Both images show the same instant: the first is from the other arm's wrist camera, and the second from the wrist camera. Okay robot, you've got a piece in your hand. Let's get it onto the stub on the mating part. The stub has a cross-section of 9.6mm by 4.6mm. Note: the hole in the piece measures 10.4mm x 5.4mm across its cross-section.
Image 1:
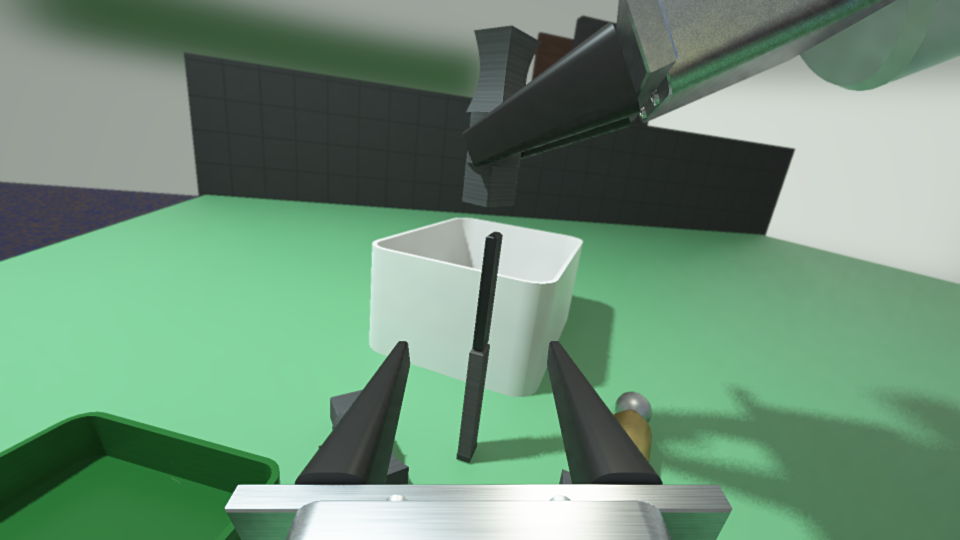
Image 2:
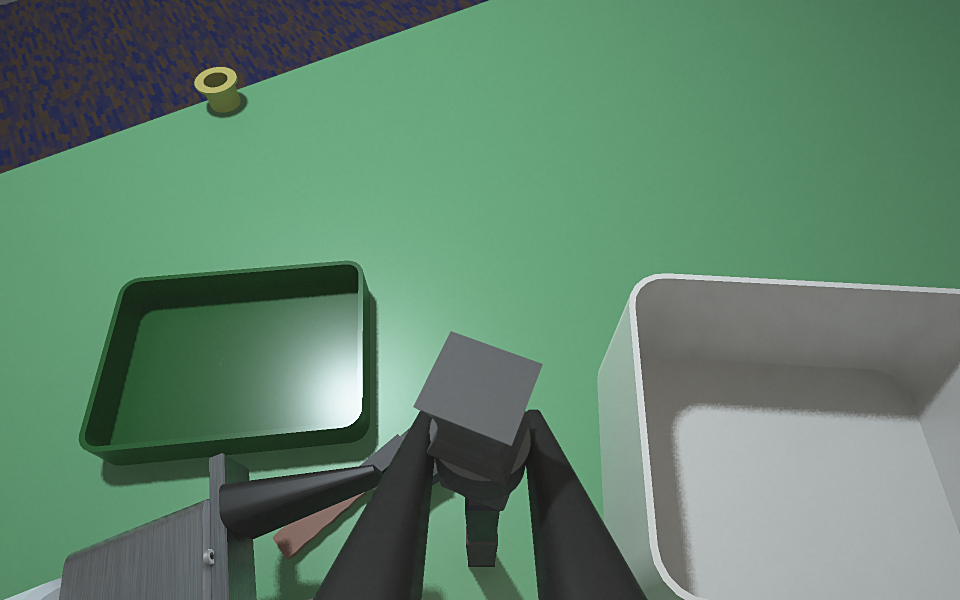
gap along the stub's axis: 11.2 mm
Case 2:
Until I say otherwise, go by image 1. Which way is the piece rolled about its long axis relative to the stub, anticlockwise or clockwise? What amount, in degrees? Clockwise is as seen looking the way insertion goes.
clockwise, 22°
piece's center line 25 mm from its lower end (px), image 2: (479, 445)
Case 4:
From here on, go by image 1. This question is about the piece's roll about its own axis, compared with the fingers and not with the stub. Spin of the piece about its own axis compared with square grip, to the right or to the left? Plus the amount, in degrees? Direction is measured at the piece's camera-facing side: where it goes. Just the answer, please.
left, 22°
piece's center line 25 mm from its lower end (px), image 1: (496, 136)
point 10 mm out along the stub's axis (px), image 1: (498, 208)
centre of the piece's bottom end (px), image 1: (488, 203)
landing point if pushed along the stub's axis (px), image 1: (485, 231)
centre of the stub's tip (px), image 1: (494, 233)
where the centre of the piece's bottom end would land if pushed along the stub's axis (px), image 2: (480, 486)
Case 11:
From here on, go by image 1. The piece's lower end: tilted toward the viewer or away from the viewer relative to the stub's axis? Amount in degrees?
0°
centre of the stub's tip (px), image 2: (482, 501)
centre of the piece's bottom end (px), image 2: (480, 475)
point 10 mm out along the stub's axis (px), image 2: (482, 492)
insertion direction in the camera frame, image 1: [-0.11, 0.95, 0.29]
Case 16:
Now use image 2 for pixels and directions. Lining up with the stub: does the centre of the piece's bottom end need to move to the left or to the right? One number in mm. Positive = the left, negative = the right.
-0.6
